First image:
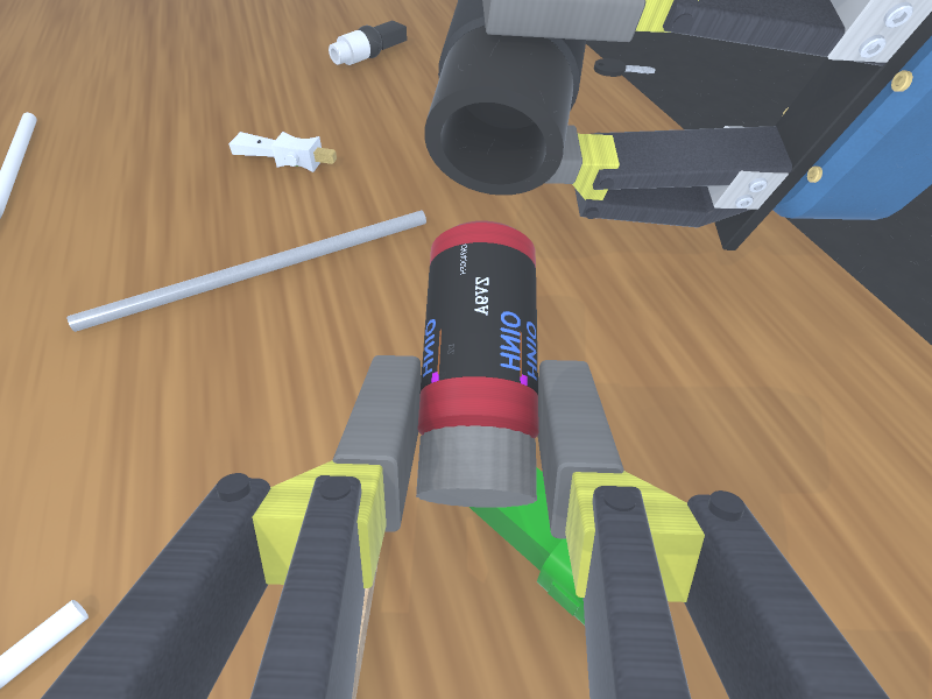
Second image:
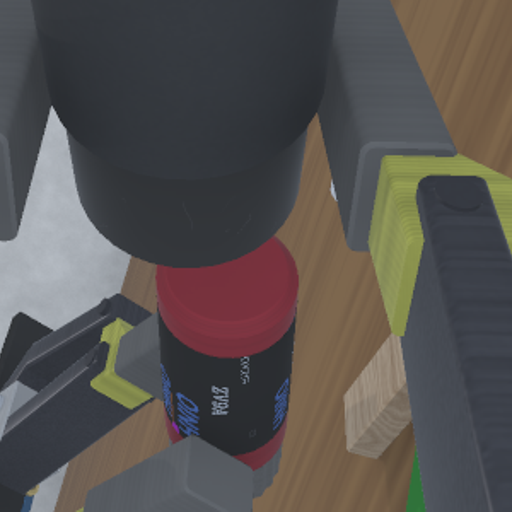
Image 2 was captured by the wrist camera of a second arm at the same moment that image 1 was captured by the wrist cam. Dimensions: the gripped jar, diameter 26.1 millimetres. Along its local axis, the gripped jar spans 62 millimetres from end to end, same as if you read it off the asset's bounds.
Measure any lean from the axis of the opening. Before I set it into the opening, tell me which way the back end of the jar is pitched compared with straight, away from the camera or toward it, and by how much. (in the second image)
Toward the camera by 9°
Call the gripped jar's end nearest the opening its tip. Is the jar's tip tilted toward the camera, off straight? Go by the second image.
No.
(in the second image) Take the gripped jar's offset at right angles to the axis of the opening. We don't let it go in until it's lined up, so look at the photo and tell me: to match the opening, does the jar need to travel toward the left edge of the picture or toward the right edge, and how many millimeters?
Toward the left edge, 7 mm
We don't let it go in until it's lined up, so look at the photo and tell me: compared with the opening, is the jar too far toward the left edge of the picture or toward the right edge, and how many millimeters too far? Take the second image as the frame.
Toward the right edge, 7 mm
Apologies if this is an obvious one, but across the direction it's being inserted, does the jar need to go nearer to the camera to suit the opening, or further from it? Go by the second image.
further
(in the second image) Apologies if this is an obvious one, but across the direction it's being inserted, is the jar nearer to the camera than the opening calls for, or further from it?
nearer
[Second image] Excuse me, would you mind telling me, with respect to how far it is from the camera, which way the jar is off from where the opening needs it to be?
Too near the camera
